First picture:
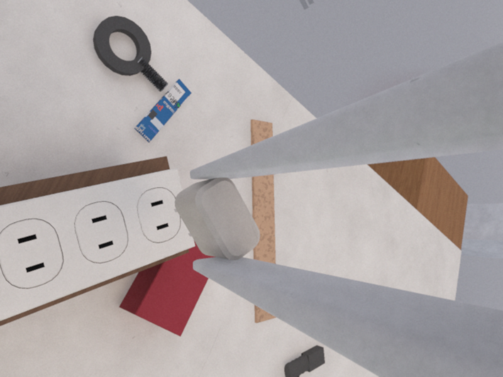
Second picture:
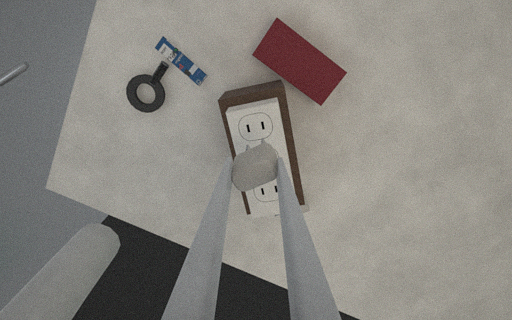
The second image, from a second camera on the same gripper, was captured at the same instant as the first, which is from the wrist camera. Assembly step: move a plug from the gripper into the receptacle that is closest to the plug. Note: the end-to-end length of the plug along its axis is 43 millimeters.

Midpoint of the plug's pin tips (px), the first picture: (187, 219)
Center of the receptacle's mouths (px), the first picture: (159, 214)
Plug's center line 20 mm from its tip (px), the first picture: (204, 218)
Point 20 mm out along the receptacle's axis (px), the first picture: (178, 214)
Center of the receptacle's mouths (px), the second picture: (255, 127)
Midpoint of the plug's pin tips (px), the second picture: (256, 144)
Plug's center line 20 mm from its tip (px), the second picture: (255, 158)
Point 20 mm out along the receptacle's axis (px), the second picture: (254, 133)
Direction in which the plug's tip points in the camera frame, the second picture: [0.05, -0.52, 0.85]
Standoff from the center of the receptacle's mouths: 34.8 mm
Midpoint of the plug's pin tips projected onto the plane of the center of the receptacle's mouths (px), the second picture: (257, 131)
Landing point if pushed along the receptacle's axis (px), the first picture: (152, 218)

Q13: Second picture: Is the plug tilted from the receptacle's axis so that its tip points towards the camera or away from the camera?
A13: Towards

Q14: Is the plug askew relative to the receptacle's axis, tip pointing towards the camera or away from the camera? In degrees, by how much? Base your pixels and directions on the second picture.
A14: 10.6° towards

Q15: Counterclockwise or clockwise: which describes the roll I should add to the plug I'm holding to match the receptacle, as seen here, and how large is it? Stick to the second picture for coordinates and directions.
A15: Clockwise, 16.3°.

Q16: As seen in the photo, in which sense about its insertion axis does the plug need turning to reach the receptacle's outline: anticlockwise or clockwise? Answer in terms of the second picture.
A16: clockwise

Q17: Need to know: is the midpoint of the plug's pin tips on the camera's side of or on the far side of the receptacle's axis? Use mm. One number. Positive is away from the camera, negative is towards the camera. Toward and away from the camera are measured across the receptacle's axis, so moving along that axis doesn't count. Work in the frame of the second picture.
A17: +4.2

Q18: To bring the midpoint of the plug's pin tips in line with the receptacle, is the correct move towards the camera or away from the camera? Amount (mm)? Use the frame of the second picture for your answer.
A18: 4.2 mm towards

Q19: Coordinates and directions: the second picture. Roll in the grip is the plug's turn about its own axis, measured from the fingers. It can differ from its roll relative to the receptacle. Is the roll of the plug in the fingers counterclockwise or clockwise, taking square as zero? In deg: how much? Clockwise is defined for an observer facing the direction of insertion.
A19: 28.6° counterclockwise

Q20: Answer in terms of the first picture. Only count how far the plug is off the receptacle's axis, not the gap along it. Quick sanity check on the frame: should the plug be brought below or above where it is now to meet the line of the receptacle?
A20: Above

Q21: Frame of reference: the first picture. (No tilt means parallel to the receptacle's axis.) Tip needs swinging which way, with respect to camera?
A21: Toward the camera.

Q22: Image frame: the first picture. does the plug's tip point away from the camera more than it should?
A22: yes
